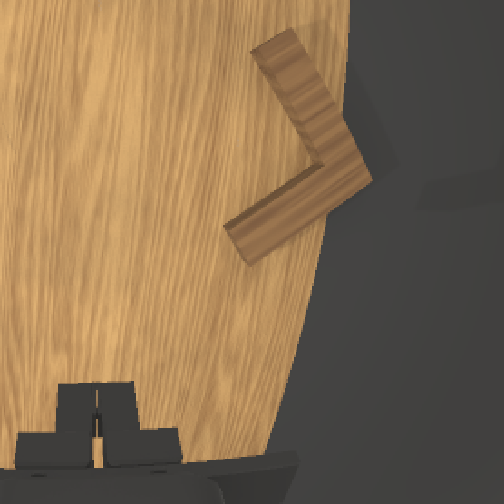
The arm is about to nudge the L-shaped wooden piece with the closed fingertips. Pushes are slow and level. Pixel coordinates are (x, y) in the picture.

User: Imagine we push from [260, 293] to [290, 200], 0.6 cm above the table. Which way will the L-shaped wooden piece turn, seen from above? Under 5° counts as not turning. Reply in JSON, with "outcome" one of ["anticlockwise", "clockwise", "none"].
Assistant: {"outcome": "clockwise"}
